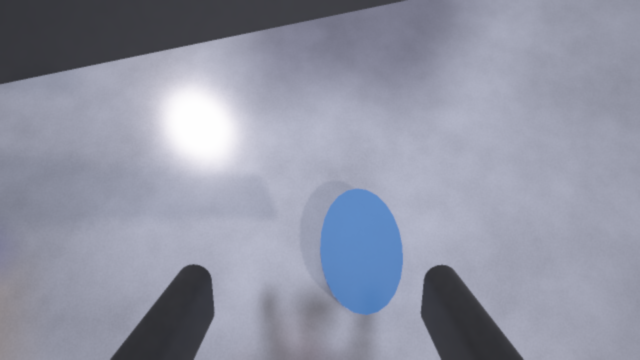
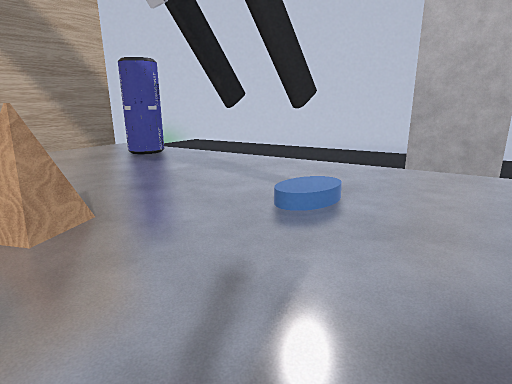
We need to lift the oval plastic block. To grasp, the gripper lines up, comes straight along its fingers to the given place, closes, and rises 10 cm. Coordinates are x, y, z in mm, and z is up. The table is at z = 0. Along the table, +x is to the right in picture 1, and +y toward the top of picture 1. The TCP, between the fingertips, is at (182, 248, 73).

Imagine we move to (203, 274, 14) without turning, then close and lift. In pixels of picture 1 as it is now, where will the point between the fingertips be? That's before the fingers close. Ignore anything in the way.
(361, 242)

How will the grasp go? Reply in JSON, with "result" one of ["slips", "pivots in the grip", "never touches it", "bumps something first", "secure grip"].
{"result": "secure grip"}
